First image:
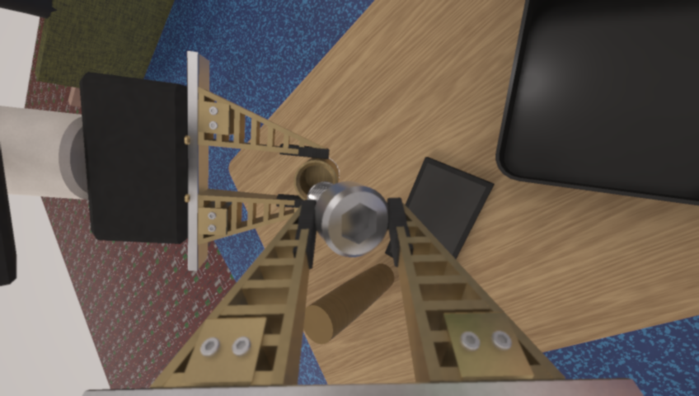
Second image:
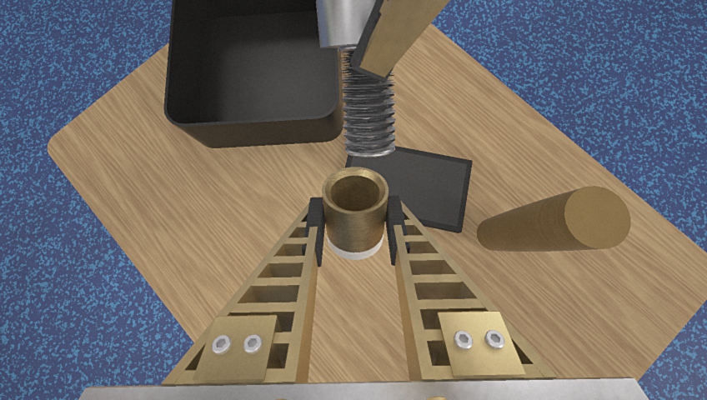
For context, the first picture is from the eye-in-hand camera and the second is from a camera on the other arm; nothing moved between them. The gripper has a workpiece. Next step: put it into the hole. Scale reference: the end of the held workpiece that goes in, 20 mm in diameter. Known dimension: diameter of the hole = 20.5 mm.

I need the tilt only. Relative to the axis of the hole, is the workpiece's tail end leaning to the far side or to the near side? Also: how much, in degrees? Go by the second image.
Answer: 21° to the far side
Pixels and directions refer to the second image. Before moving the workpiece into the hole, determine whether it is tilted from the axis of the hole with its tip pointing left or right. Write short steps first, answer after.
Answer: Tip at (370, 150)
30 mm back along its center line: (367, 64)
If it were straight, that would be at (373, 72)
The difference has a component of 5.9 px left
At about 3.07 px/mm, that's 5.9 / 3.07 = 1.9 mm
Its tail end leans asin(1.9 / 30) = 4° that way, so its tip points right
Final answer: right
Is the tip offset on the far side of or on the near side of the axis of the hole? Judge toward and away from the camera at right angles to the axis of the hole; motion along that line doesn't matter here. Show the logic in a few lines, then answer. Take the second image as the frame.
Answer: The second image: tip at (370, 150), hole at (355, 188)
The first image: tip at (323, 198), hole at (315, 182)
Let g be the gap along the axis, d the offset away from the second image's camera, and s the offset to the right in the second image
s ≈ 5.5 mm
In the second image it looks 14.9 mm out along the axis: 0.71 g + 0.71 d - 0.02 s = 14.9
In the first image it looks 8.5 mm across the axis (right is positive): 0.91 d + 0.41 s = 8.5
Solving: g = 14.3 mm, d = 6.9 mm
Final answer: far side
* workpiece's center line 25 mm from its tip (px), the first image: (338, 208)
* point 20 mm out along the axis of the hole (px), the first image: (311, 188)
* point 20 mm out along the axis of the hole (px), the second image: (355, 149)
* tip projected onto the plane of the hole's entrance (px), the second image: (368, 177)
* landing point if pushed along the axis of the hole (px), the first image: (325, 192)
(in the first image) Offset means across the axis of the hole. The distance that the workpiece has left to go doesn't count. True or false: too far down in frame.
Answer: True
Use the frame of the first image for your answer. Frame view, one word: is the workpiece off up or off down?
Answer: down
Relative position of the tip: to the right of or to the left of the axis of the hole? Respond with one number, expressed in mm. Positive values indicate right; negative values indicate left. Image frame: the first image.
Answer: 5.9
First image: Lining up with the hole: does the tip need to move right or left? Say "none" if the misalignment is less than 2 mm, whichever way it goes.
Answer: left
